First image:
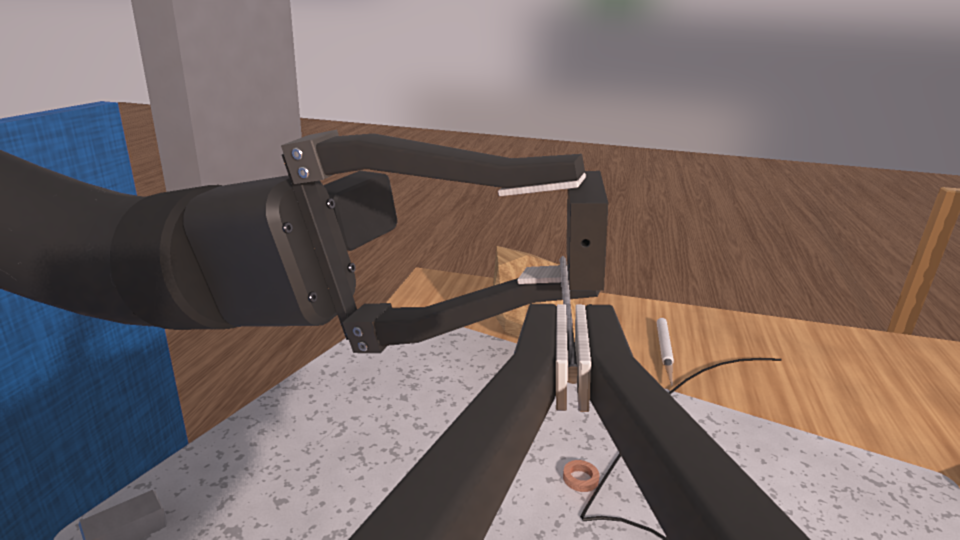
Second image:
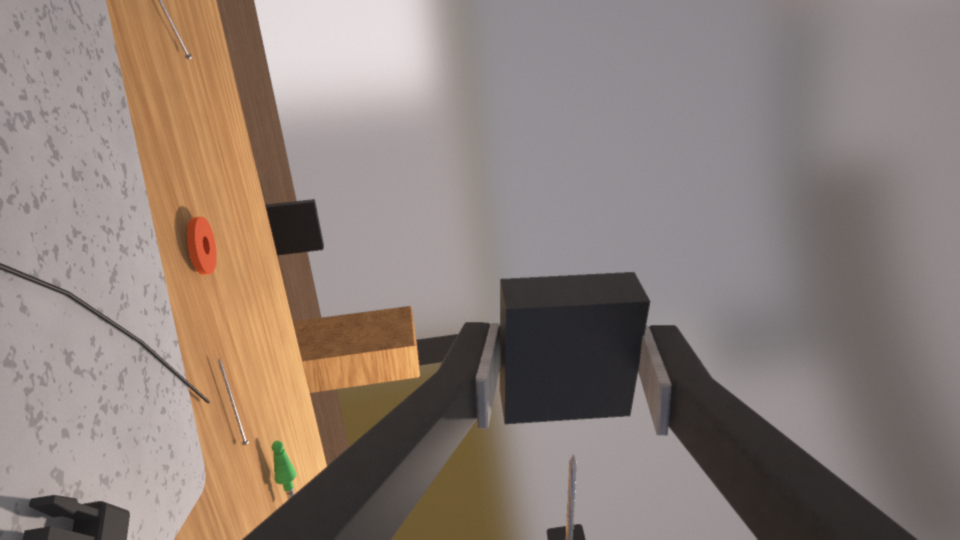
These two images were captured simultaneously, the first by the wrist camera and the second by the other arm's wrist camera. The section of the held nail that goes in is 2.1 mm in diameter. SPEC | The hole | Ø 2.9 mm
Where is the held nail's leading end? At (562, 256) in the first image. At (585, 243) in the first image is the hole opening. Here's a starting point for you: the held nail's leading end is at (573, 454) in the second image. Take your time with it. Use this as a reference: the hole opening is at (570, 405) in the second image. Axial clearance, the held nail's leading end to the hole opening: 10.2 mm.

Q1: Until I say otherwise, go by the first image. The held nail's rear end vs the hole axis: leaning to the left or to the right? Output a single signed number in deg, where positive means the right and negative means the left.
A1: 1.2
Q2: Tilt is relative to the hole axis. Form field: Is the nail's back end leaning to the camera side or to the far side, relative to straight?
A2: The back end leans 2.4° to the camera side.
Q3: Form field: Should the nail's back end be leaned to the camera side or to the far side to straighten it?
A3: The back end should be leaned 2.4° to the far side.
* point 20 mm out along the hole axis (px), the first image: (588, 268)
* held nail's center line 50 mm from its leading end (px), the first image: (569, 329)
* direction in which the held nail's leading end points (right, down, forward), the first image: [0.09, -0.40, 0.91]
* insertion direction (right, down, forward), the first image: [0.11, -0.44, 0.89]
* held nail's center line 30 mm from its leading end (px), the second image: (570, 521)
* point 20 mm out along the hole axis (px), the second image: (566, 455)
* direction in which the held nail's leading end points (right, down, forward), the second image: [-0.06, -0.83, -0.56]
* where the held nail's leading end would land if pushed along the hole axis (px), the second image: (576, 428)
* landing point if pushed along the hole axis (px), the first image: (562, 244)
